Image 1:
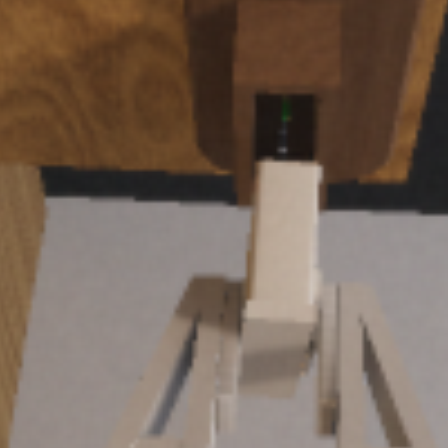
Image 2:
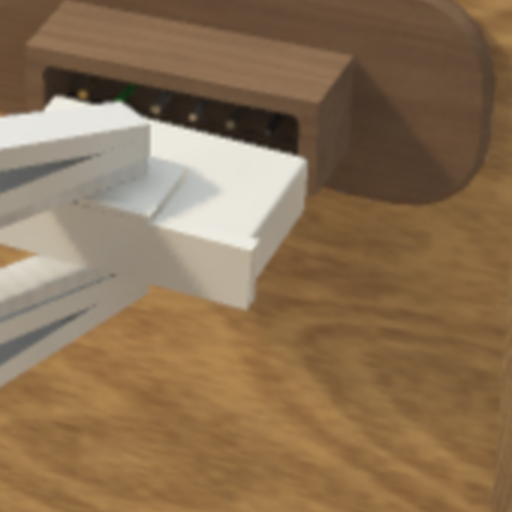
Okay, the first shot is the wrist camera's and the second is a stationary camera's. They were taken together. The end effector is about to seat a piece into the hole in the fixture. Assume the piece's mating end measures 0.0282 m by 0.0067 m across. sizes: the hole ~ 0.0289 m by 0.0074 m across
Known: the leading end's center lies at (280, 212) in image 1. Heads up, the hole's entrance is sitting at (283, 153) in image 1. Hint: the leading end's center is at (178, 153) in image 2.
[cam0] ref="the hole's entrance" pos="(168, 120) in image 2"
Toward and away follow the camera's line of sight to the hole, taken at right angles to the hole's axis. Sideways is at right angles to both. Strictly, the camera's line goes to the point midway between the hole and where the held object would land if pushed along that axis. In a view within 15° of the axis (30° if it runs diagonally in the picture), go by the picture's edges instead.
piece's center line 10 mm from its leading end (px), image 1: (275, 291)
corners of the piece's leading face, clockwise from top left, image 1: (258, 157), (320, 162), (299, 258), (247, 253)
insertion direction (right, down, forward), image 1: [0.03, -0.90, 0.43]
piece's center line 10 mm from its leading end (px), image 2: (142, 201)
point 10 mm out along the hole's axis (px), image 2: (132, 165)
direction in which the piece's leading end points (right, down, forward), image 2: [0.46, -0.54, 0.71]
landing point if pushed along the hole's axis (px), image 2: (199, 126)
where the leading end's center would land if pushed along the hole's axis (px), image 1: (283, 166)
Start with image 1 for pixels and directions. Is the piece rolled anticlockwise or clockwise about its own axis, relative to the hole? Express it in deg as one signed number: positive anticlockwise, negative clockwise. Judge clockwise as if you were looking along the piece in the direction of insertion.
-3.0
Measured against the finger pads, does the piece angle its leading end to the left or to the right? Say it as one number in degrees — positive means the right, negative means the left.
0.9
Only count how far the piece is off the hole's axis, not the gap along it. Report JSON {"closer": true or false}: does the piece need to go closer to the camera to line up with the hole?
{"closer": true}
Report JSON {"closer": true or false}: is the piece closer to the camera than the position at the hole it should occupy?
{"closer": false}
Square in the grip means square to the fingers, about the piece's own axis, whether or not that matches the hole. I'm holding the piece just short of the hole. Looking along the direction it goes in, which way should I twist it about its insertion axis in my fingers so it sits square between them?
Counterclockwise
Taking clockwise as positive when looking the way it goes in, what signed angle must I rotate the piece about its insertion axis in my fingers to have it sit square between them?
-3.0°
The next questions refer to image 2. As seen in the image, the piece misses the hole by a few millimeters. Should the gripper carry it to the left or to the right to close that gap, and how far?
To the left, 2.9 mm
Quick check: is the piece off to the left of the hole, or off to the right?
It's off to the right.
